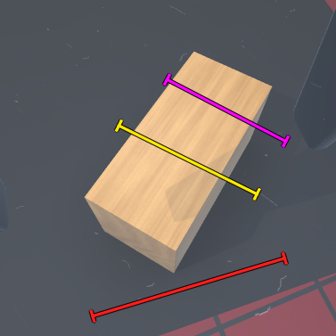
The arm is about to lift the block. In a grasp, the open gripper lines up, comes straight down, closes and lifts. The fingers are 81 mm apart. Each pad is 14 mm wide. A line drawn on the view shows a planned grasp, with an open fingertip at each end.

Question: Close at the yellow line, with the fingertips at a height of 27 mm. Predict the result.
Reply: It's held firmly, and lifts cleanly.
